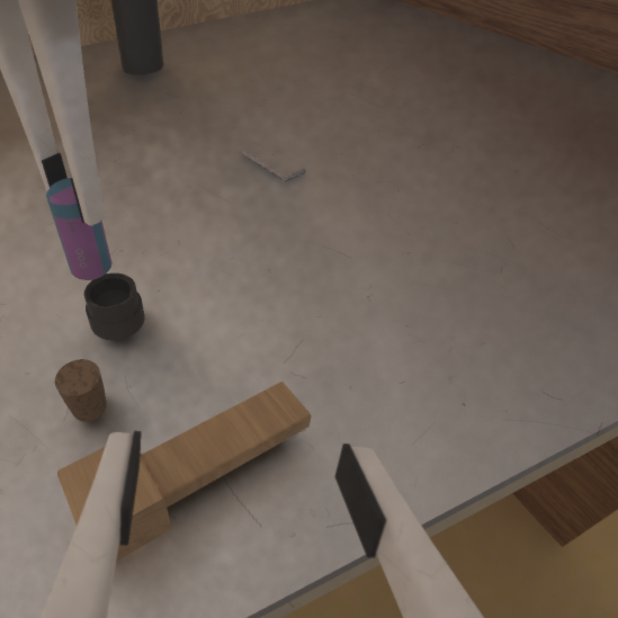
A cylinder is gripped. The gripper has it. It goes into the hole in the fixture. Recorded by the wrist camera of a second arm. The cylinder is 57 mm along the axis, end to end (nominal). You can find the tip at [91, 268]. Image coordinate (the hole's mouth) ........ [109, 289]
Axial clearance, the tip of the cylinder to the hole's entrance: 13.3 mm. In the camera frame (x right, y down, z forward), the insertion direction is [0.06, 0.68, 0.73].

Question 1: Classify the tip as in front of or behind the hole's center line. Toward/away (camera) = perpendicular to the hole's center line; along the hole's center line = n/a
behind
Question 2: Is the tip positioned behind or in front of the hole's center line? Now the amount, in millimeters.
8.6 mm behind
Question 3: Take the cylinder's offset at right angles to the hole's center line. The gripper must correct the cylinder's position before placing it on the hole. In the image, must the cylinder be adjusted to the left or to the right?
To the right
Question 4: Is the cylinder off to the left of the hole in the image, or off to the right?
It's off to the left.
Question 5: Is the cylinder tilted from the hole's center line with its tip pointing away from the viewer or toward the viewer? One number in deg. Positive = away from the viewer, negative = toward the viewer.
0
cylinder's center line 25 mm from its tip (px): [82, 236]
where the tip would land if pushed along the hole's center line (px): [96, 284]
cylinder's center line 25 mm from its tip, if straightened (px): [82, 236]
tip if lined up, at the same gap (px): [105, 274]
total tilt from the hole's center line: 0°
